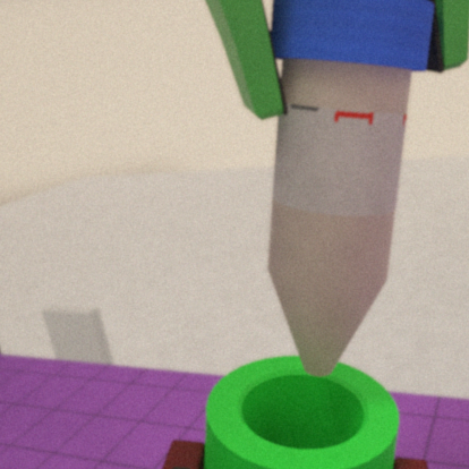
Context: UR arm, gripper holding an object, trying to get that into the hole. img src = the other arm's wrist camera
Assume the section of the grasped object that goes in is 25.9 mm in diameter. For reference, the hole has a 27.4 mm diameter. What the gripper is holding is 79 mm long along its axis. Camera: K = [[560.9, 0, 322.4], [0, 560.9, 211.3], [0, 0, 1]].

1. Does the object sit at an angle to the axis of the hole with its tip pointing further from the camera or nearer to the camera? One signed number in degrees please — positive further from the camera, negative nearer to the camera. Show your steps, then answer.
If it were straight, the object would be seen about 59° from end-on
It's seen about 62° from end-on
Its tail end leans 62 - 59 = 3° further from the camera, so its tip points nearer to the camera
Final answer: -3

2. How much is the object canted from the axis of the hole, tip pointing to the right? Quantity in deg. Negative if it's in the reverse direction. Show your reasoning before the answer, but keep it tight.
Tip at [318, 369]
50 mm back along its center line: [339, 147]
If it were straight, that would be at [337, 149]
The difference has a component of 1.3 px to the right
At about 4.92 px/mm, that's 1.3 / 4.92 = 0.3 mm
Its tail end leans asin(0.3 / 50) = 0° that way
Final answer: 0

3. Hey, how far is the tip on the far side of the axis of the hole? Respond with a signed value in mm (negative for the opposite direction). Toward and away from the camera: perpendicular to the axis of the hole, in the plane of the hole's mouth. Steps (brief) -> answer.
Tip at [318, 369], hole at [303, 404]
Gap along the axis ≈ 7.5 mm
Pushed straight in, it lands at [315, 398]
Its miss has a component of 7.8 px further from the camera
Scale that way ≈ 2.63 px/mm
Offset = 7.8 / 2.63 = 3.0 mm
Final answer: 3.0

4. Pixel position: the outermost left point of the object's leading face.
[303, 367]

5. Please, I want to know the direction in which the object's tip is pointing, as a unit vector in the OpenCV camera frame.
[-0.09, 0.97, 0.22]
